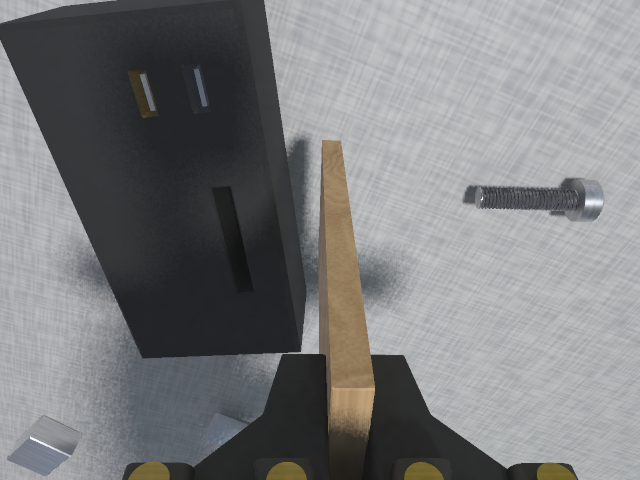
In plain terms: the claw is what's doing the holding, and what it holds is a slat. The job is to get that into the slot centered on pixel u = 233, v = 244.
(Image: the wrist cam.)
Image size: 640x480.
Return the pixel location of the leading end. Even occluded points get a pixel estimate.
(328, 204)
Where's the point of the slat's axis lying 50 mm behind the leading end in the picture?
(334, 318)
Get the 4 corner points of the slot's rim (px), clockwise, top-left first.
(210, 188), (229, 187), (253, 292), (237, 293)
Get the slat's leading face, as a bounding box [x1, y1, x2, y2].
[318, 139, 340, 260]
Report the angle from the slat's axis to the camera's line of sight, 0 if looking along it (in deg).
28°
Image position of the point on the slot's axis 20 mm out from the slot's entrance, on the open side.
(220, 284)
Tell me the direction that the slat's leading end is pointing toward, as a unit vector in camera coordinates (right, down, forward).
[-0.01, -0.53, 0.85]
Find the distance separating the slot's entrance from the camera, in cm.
15.0 cm
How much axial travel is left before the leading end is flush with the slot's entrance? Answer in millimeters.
1 mm
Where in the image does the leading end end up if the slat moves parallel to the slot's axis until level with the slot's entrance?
(328, 203)
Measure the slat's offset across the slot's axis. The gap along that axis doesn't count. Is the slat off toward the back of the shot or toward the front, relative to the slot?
Toward the front
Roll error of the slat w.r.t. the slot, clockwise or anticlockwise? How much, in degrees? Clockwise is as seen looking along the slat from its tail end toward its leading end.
Clockwise, 7°
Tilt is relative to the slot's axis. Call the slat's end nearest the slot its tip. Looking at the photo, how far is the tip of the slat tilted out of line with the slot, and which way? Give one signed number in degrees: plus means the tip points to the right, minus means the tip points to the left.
-2°
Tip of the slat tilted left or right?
Left
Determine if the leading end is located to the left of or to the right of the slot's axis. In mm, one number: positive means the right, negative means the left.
26
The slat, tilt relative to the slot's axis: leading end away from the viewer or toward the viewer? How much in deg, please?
Away, 2°
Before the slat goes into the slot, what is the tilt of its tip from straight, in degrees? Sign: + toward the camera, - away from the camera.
-2°
